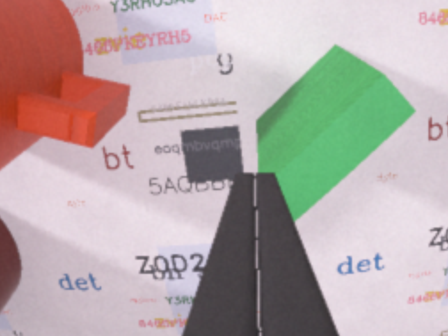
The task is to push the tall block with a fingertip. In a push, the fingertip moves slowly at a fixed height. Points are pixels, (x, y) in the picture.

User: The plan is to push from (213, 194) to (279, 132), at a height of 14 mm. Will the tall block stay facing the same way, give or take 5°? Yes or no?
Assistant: Yes
